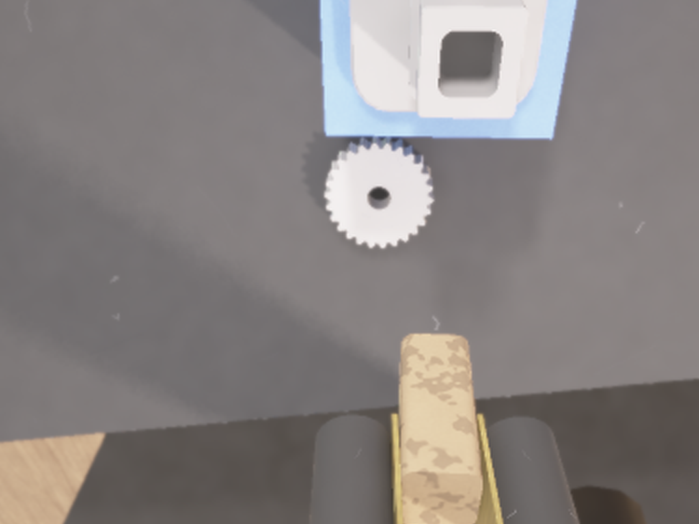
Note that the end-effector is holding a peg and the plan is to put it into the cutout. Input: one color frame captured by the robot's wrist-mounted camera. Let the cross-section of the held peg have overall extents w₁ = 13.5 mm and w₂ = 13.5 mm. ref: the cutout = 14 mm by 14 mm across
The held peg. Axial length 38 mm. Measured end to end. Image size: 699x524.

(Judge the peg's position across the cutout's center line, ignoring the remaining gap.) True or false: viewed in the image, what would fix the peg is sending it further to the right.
True
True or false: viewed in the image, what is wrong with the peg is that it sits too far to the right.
False
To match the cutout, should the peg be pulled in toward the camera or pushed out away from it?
Pulled in
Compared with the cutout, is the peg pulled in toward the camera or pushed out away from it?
Pushed out
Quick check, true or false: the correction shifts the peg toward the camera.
True
